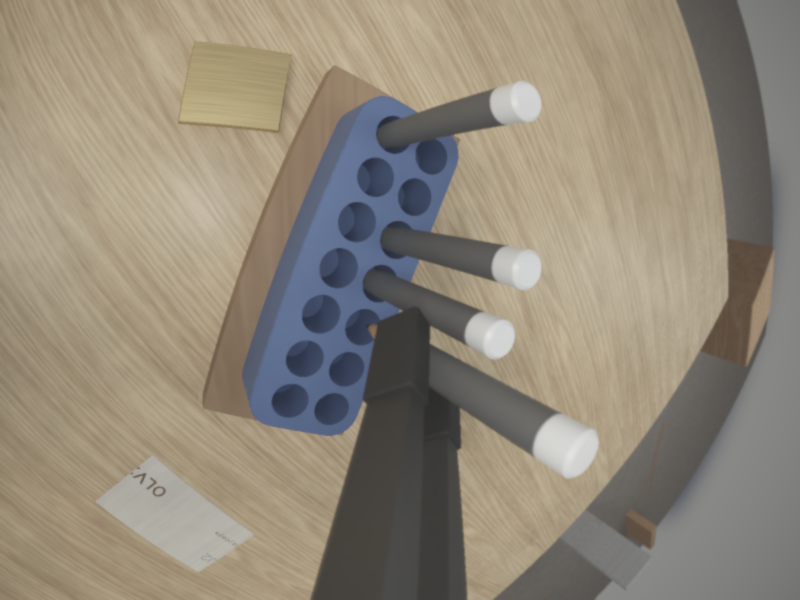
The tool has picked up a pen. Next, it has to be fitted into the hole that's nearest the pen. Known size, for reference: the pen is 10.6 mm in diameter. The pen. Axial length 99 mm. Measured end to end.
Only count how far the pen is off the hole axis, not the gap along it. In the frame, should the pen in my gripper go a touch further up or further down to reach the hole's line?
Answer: down
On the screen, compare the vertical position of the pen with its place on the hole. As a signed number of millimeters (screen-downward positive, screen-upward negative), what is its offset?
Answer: -5 mm
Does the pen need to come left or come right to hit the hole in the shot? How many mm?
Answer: Right, 3 mm
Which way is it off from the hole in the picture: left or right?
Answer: Left
